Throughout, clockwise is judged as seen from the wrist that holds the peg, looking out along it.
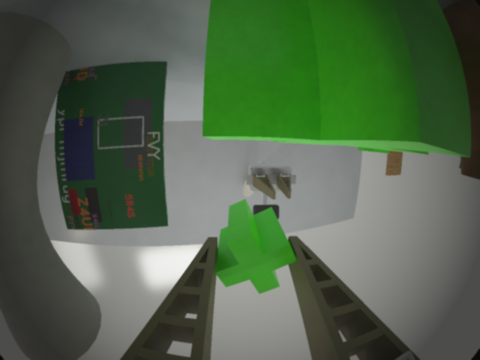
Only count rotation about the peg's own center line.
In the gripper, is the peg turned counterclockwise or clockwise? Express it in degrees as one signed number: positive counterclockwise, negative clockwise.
26.2
